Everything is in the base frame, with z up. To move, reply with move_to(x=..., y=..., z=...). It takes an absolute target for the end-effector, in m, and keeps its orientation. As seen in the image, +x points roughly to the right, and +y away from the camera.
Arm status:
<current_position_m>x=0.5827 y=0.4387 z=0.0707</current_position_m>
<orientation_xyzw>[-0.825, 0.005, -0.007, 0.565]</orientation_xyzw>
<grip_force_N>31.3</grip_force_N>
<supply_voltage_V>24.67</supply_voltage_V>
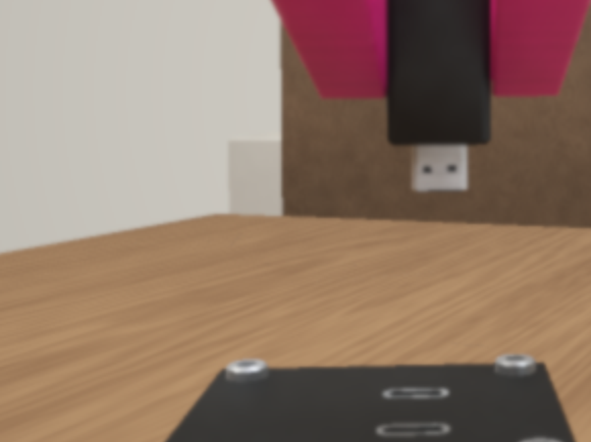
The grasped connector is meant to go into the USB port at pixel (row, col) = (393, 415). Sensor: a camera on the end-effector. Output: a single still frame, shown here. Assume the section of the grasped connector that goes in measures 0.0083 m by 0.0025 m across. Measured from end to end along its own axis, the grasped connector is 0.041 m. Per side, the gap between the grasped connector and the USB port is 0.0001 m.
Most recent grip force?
31.3 N
